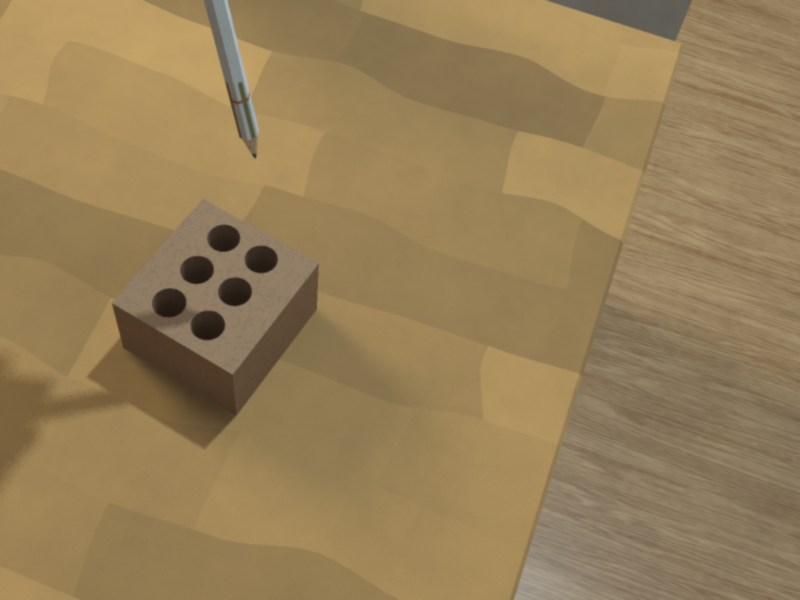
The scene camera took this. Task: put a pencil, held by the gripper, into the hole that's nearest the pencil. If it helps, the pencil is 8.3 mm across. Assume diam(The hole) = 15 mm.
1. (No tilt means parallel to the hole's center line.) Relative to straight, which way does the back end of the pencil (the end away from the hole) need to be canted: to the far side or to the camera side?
Camera side
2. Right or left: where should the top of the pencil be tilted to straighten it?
right
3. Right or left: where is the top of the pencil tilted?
left
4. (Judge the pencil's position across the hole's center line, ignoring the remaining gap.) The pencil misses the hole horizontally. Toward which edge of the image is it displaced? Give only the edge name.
left
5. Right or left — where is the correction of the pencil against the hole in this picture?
Right
